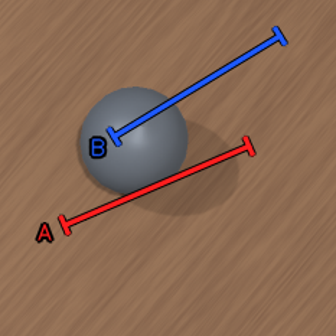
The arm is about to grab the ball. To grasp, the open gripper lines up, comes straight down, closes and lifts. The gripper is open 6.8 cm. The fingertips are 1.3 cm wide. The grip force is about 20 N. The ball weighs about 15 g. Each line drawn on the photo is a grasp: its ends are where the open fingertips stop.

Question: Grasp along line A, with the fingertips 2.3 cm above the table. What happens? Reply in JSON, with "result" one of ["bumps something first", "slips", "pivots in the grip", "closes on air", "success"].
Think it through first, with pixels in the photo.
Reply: Open fingertips: [64, 225] and [248, 146]
Way in: clear.
The fingers overlap it by 0.9 cm from their tips.
They meet a corner or a slope.
That's too steep for friction to hold.
Answer: {"result": "slips"}
